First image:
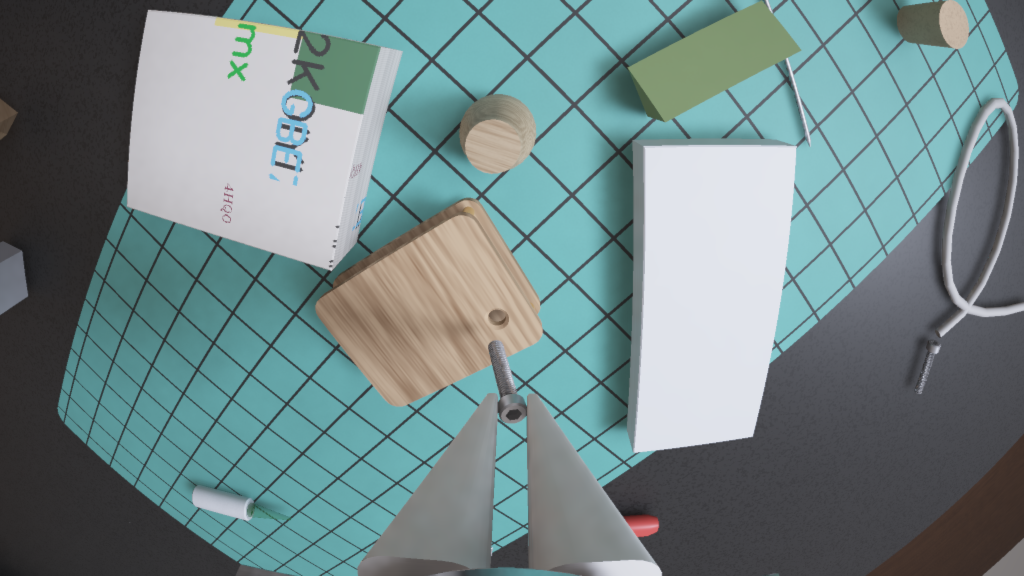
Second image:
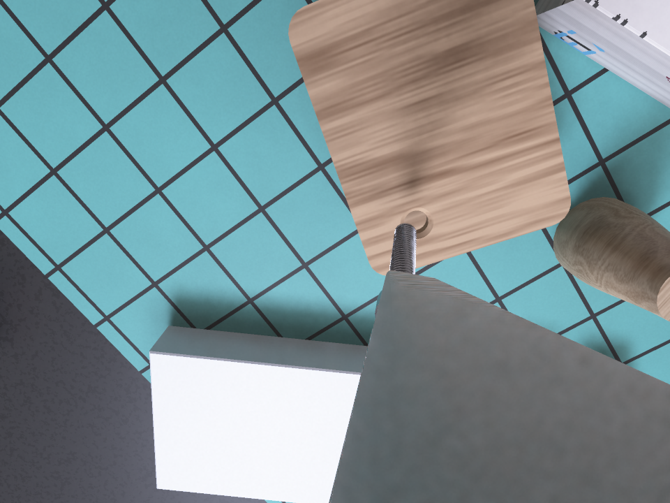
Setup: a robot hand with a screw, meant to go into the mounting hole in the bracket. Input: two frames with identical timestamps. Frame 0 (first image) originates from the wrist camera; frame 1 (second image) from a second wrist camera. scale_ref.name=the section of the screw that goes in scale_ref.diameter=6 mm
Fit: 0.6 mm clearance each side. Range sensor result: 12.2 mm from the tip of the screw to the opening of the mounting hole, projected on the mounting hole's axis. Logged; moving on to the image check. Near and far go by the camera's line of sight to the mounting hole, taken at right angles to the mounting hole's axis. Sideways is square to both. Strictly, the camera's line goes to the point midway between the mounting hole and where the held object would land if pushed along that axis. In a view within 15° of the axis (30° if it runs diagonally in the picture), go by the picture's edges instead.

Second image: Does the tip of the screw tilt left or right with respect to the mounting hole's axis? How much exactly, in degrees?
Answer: right, 12°
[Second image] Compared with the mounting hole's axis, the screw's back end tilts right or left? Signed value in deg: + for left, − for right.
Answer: +12
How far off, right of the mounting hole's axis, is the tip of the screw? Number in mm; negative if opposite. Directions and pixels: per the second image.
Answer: -3.9
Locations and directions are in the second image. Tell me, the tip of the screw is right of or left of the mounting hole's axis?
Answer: left
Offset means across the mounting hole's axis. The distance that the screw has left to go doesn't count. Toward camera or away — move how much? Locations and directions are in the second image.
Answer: 3.0 mm away from the camera.
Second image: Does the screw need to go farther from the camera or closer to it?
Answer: Farther from the camera, by 3.0 mm.
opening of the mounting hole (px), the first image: [496, 319]
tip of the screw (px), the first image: [495, 345]
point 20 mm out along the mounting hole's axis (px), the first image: [494, 345]
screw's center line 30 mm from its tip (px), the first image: [509, 400]
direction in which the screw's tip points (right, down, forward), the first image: [-0.18, -0.50, 0.84]
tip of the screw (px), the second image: [405, 232]
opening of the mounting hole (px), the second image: [416, 223]
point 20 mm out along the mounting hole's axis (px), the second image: [428, 245]
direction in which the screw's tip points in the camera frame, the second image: [0.18, -0.49, 0.85]
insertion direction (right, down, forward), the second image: [0.03, -0.34, 0.94]
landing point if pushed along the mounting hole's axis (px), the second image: [400, 219]
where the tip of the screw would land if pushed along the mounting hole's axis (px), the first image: [496, 330]
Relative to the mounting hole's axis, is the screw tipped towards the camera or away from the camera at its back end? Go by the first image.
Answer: away
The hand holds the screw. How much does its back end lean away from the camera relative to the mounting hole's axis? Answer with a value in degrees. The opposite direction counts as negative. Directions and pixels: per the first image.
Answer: +6
